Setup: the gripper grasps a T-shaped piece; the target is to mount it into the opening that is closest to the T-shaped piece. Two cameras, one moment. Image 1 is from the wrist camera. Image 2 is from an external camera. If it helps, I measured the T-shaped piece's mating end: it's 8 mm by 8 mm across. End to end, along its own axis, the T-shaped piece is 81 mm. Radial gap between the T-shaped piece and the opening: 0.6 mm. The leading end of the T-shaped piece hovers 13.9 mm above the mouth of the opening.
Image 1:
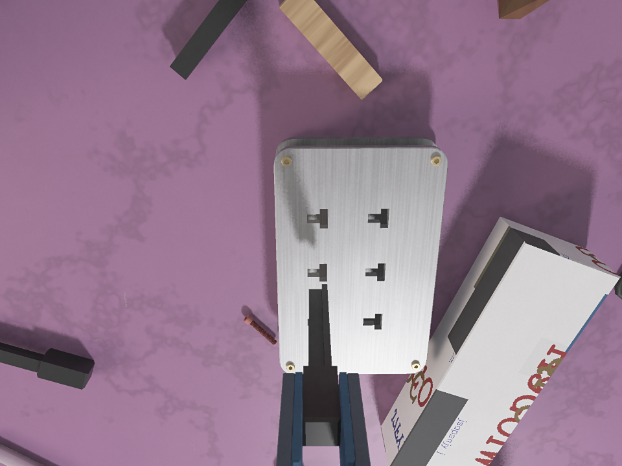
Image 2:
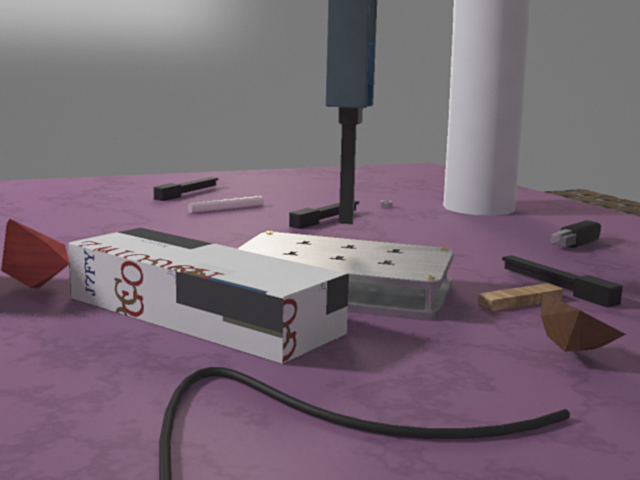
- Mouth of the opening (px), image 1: (317, 272)
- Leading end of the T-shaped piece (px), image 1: (318, 292)
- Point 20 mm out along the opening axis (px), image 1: (318, 294)
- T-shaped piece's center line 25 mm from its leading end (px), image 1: (318, 324)
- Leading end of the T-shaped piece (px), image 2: (347, 222)
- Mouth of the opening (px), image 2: (349, 246)
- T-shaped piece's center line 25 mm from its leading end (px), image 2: (348, 179)
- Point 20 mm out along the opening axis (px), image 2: (351, 212)
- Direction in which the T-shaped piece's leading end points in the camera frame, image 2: [-0.02, 0.98, 0.21]
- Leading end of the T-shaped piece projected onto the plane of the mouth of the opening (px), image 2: (346, 246)
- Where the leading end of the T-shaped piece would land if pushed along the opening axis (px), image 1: (317, 276)

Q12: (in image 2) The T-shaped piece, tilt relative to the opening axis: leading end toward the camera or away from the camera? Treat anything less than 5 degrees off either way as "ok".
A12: ok

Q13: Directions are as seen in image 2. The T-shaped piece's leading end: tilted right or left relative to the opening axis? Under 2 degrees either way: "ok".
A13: ok

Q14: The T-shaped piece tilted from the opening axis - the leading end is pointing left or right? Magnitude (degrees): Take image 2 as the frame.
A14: 0 degrees

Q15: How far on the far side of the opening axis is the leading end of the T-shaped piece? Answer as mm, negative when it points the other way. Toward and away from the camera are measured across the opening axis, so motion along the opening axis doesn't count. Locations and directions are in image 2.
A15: 0.5

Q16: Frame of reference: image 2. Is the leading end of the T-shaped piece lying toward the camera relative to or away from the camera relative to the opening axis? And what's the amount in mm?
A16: 0.5 mm away

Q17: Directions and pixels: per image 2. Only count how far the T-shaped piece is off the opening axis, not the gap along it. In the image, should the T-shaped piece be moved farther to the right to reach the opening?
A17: Yes

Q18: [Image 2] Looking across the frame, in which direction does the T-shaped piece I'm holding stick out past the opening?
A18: To the left.
